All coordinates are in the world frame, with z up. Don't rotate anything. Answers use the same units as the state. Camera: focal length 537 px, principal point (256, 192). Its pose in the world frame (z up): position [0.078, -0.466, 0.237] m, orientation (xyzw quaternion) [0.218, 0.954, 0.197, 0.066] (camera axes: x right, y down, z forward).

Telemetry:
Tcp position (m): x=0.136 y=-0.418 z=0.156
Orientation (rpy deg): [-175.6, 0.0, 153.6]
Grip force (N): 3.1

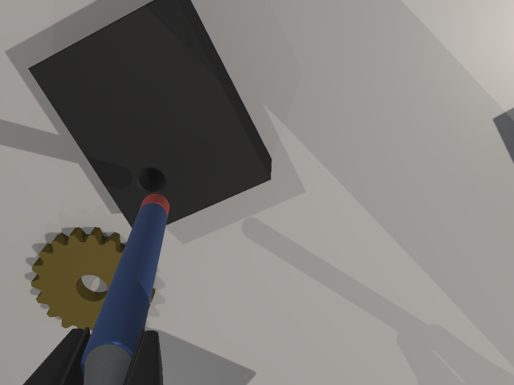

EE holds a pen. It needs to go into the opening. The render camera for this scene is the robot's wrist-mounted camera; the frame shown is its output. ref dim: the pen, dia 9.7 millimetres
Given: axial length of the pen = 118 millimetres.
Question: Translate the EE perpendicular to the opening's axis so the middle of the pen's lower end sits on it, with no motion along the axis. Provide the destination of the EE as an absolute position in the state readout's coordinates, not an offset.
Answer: x=0.143 y=-0.421 z=0.156

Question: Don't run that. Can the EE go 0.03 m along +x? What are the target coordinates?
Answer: x=0.166 y=-0.418 z=0.156

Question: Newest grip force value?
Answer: 3.1 N
